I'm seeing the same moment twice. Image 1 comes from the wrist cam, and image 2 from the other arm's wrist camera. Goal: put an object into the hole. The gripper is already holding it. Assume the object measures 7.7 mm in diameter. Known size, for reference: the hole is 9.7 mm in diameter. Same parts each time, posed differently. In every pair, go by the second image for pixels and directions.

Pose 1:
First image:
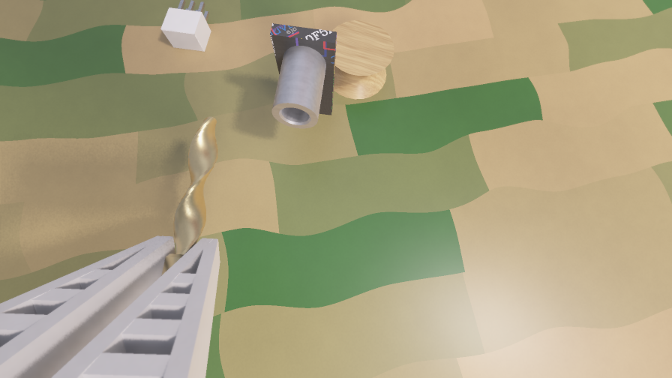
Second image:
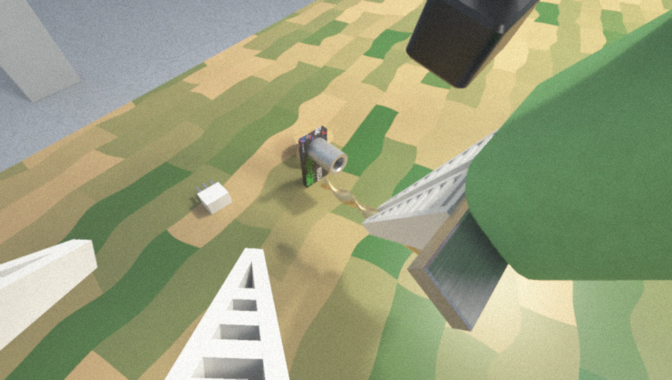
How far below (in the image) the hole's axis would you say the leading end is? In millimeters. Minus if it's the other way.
14
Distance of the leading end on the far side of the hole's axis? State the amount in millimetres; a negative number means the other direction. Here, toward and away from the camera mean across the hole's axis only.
-20
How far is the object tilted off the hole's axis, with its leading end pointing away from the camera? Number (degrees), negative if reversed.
-2.4
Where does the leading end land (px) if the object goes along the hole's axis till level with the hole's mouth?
(311, 172)
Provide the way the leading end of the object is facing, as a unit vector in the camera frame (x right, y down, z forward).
[-0.74, -0.50, 0.44]

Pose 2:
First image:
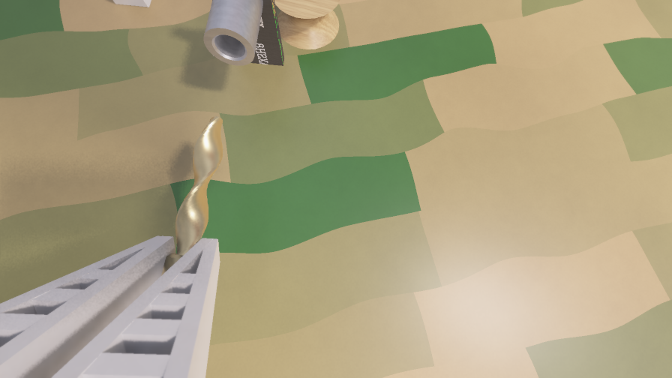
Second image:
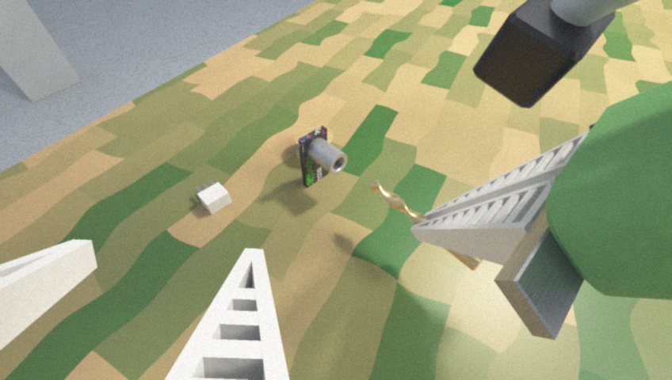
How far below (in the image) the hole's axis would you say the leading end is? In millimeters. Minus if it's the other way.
-2
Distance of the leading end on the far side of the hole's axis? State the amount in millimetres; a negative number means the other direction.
-1
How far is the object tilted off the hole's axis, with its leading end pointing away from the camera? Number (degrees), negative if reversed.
0.6
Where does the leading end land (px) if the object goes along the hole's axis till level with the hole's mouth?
(340, 161)
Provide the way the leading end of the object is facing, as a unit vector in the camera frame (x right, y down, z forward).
[-0.66, -0.57, 0.48]
